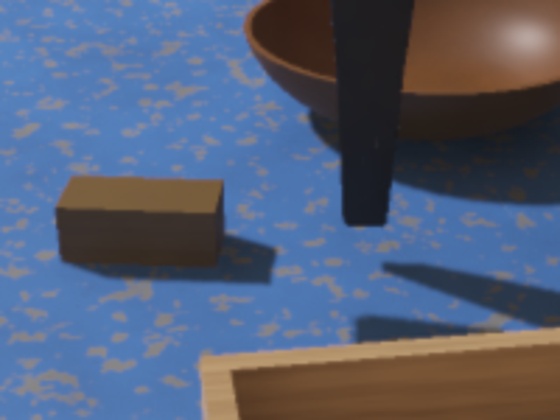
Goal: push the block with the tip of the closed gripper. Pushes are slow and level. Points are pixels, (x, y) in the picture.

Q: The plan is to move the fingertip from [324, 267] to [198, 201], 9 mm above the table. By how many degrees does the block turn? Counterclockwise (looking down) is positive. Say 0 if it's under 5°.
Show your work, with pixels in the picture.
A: In the picture, it goes mostly left.
The center of mass is at [142, 220].
The push's line passes above the center of mass.
Pushing left, above the center of mass, turns it counterclockwise.
Answer: 30
